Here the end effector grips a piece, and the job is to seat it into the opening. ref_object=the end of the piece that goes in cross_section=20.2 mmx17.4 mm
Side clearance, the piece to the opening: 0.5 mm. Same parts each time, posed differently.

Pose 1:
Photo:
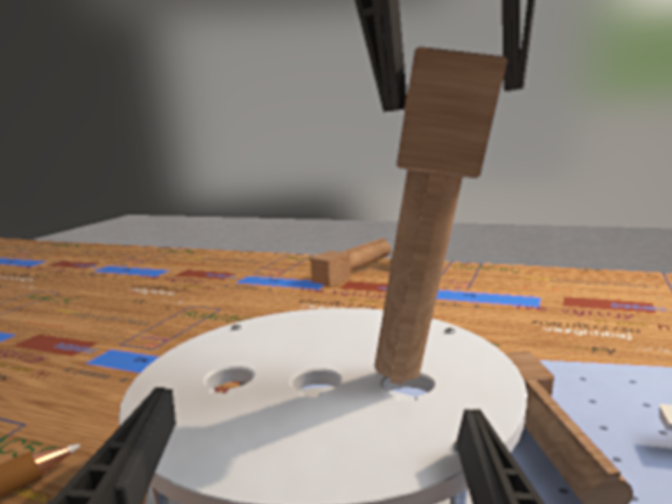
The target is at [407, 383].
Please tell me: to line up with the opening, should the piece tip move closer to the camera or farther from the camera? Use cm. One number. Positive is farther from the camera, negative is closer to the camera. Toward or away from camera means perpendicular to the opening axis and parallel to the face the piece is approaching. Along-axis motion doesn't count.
-0.3
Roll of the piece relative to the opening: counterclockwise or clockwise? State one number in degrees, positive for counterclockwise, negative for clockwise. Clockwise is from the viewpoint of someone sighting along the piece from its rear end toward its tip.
2
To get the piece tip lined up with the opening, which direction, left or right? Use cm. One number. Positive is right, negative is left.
0.4
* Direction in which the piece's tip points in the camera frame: [-0.11, 0.89, 0.44]
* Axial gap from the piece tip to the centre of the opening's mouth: 0.4 cm

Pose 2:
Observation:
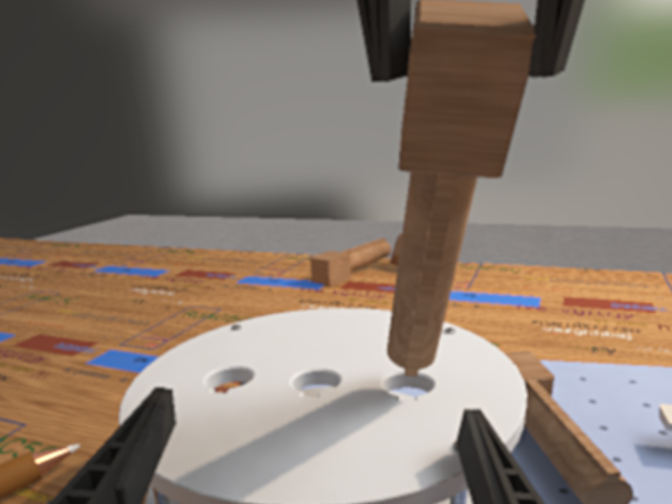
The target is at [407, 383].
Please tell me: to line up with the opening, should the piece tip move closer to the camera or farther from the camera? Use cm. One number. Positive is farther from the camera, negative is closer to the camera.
0.3
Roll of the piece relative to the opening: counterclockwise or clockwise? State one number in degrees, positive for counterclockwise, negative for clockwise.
2
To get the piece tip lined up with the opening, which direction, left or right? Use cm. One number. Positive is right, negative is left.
-0.1
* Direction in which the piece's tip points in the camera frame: [-0.02, 0.72, 0.69]
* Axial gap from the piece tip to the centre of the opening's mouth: 1.4 cm

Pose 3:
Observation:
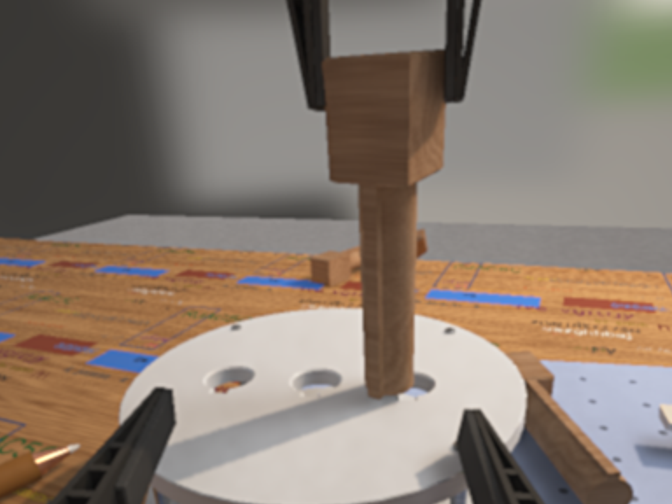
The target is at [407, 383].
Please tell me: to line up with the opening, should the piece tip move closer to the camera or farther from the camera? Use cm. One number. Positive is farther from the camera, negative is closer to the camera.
0.6
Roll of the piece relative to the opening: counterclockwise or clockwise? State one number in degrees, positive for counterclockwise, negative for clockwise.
-23
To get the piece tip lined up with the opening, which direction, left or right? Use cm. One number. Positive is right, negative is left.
0.7
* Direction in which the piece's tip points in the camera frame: [0.06, 0.87, 0.48]
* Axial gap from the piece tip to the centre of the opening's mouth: 0.4 cm

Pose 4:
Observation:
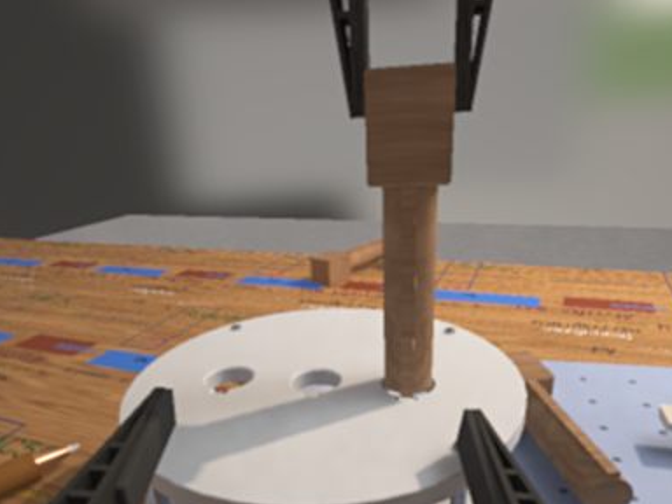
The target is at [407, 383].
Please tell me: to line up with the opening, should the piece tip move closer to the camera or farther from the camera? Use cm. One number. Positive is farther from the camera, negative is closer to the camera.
0.0
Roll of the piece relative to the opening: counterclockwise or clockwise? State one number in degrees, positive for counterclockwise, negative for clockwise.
0
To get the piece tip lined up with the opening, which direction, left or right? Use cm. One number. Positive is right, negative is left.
0.0
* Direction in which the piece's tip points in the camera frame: [0.05, 0.92, 0.40]
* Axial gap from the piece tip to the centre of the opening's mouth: 0.0 cm

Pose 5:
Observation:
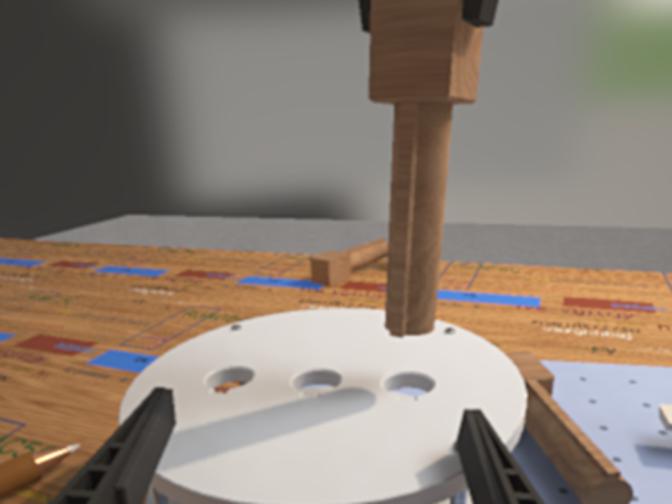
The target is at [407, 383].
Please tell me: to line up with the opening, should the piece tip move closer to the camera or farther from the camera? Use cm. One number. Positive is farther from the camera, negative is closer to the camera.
0.0
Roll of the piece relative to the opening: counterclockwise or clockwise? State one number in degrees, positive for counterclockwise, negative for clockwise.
-22
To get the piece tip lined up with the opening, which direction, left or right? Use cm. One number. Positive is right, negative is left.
0.0
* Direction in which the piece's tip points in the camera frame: [0.00, 0.93, 0.37]
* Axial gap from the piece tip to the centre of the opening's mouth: 2.2 cm

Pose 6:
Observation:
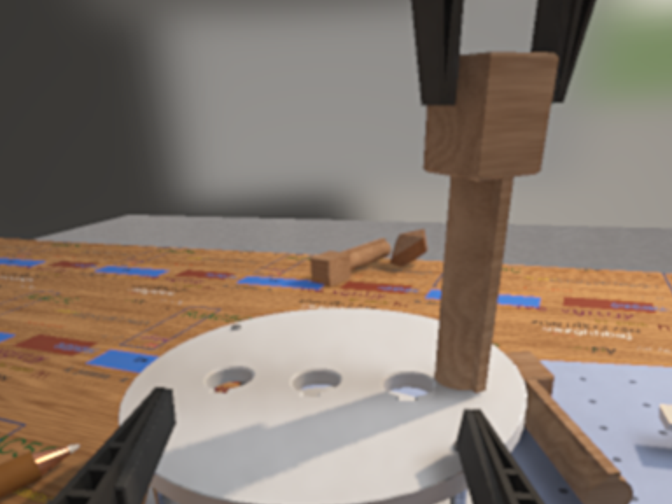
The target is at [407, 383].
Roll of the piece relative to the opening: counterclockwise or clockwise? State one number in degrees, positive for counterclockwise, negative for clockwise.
38
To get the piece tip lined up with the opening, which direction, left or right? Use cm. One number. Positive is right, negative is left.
-1.8
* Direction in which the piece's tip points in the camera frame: [0.02, 0.90, 0.43]
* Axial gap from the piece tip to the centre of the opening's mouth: 0.2 cm

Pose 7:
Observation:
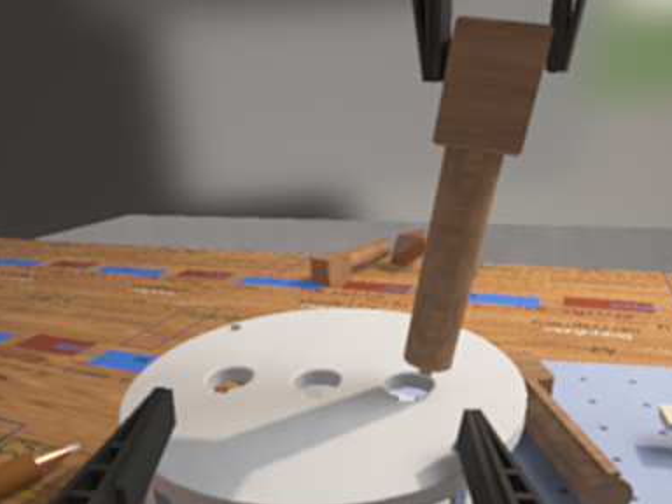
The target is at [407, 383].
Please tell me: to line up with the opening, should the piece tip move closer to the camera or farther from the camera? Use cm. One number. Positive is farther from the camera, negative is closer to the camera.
0.1
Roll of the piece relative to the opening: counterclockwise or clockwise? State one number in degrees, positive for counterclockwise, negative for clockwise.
-4
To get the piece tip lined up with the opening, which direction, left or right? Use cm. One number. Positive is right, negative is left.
-0.7
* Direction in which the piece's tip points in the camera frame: [-0.12, 0.90, 0.41]
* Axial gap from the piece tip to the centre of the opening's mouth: 1.0 cm

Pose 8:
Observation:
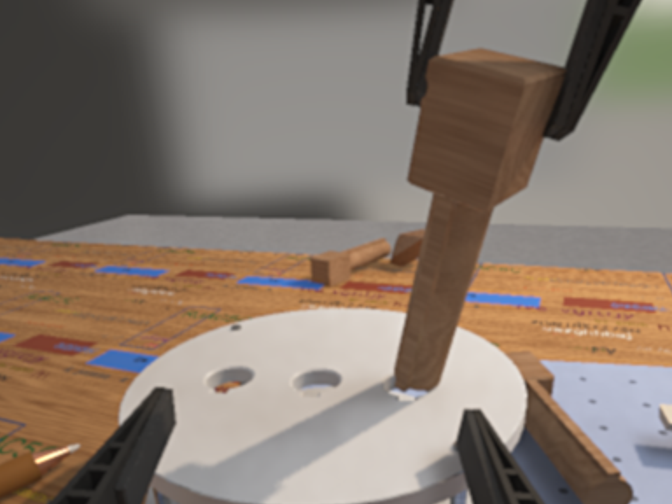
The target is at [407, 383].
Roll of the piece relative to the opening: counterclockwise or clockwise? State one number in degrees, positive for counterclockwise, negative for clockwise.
-31
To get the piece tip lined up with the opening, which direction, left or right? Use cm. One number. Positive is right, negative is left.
-0.3
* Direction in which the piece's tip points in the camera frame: [-0.09, 0.77, 0.64]
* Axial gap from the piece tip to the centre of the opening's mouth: 0.3 cm
